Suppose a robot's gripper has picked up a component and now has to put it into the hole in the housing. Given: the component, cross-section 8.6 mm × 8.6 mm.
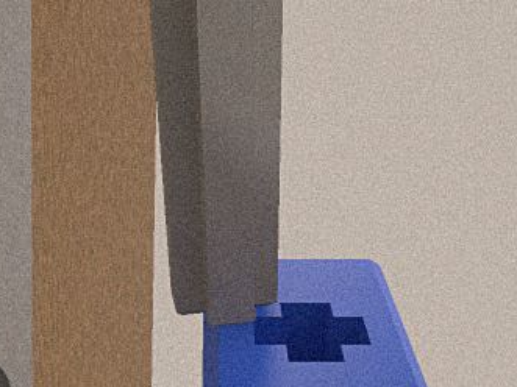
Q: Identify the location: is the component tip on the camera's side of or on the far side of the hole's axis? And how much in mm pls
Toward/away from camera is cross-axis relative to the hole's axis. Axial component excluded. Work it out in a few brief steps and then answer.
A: Tip at (223, 302), hole at (310, 330)
Gap along the axis ≈ 0.3 mm
Pushed straight in, it lands at (223, 306)
Its miss has a component of 20.9 px away from the camera
Scale that way ≈ 6.03 px/mm
Offset = 20.9 / 6.03 = 3.5 mm
Answer: Far side, 3.5 mm

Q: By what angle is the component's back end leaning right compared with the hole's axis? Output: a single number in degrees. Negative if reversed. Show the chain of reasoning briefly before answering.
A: Tip at (223, 302)
20 mm back along its center line: (216, 57)
If it were straight, that would be at (226, 55)
The difference has a component of 9.3 px left
At about 14.12 px/mm, that's 9.3 / 14.12 = 0.7 mm
Its back end leans asin(0.7 / 20) = 2° that way, so its tip points right
Answer: -2

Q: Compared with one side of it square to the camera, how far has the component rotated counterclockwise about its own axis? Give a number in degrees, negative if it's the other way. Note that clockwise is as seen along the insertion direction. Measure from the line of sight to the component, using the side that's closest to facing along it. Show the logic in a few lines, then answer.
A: Across its tip, its midline runs from (181, 307) to (265, 298)
Square to the camera, that would run from (180, 304) to (266, 301)
So it's rolled about 9° counterclockwise
Answer: 9

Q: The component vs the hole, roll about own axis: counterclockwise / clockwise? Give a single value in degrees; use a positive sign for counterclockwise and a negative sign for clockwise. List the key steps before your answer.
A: Across its tip, its midline runs from (181, 307) to (265, 298)
Matched to the hole, that would run from (180, 304) to (266, 301)
So it's rolled about 9° counterclockwise
Answer: 9

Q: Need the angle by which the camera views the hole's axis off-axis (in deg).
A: 59°

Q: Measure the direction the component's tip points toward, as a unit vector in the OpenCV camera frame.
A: [0.03, 0.80, 0.60]

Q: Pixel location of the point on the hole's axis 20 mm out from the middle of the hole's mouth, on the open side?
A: (332, 74)

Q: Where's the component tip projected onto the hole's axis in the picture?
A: (310, 327)

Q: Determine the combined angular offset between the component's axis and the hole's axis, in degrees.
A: 2°
